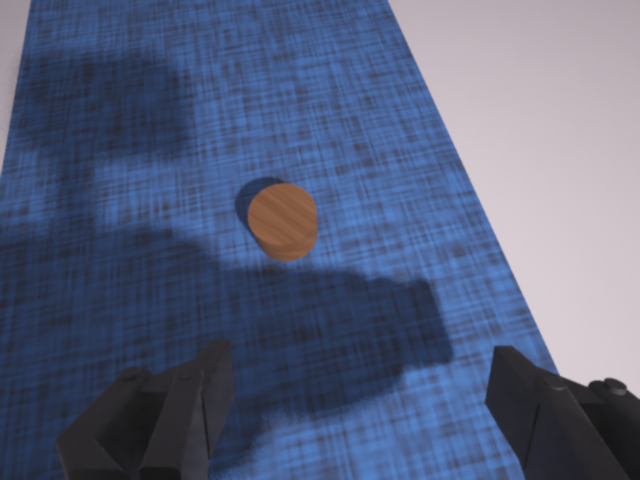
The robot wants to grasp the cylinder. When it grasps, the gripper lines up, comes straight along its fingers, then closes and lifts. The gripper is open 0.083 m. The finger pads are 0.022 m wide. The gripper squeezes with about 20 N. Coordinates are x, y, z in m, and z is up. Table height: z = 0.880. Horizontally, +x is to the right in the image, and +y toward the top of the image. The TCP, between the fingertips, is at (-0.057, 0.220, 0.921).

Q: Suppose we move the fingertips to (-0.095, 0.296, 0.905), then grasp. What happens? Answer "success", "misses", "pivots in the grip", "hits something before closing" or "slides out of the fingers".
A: success

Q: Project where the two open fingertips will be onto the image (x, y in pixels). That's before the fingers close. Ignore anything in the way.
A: (175, 193) and (357, 194)

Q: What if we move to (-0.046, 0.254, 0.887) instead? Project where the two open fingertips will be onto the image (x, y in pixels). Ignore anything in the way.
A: (282, 293) and (467, 296)

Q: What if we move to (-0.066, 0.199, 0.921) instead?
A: (197, 440) and (473, 448)

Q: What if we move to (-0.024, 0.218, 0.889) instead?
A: (333, 376) and (540, 381)

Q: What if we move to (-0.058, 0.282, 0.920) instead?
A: (245, 203) and (456, 205)

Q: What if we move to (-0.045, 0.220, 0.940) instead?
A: (260, 365) and (566, 373)

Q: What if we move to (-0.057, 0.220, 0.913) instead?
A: (237, 370) and (479, 376)
